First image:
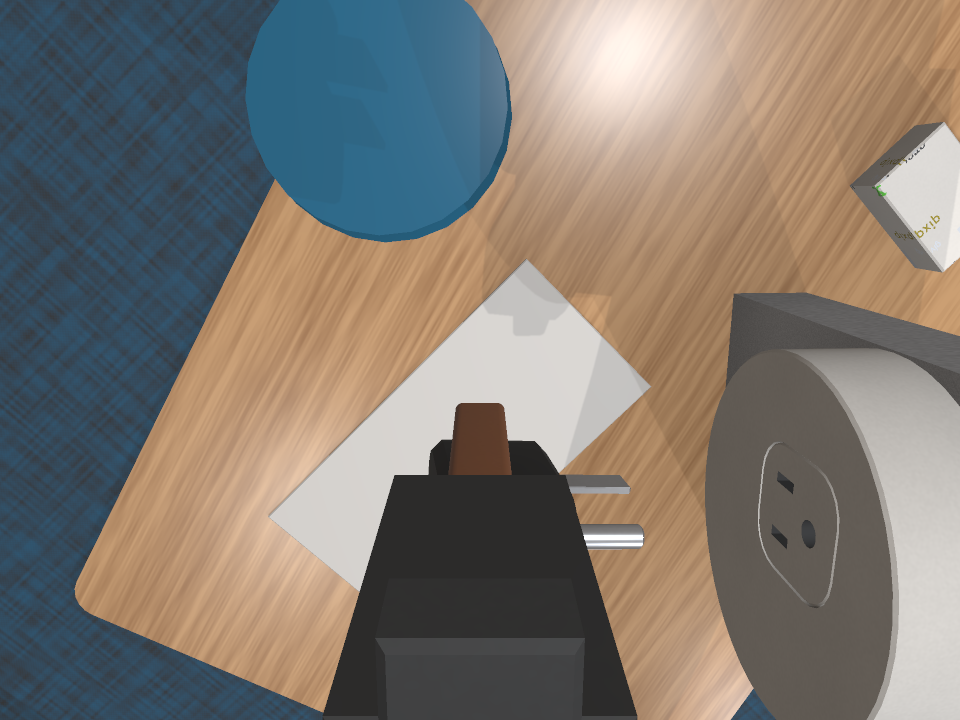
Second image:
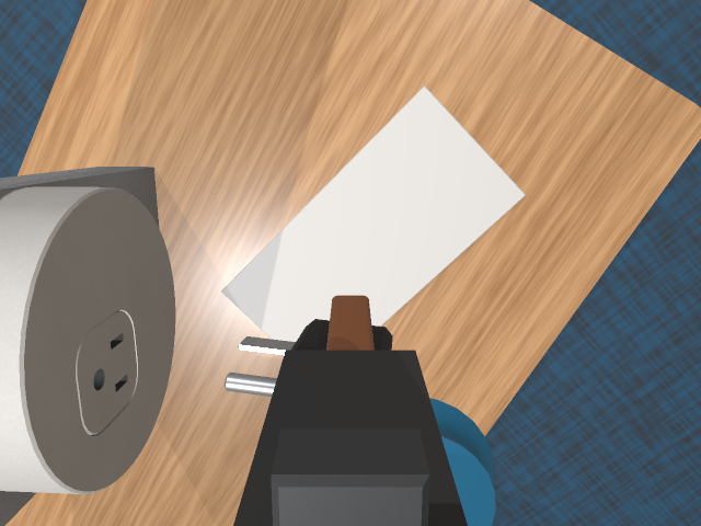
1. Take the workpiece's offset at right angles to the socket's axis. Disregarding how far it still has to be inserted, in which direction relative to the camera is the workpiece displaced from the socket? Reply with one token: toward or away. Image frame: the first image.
away
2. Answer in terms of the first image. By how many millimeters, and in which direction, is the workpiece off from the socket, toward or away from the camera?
0.9 mm away from the camera
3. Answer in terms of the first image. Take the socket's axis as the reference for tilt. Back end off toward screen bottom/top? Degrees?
Toward screen top, 1.5°
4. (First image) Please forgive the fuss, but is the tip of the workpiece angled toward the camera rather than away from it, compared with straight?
No
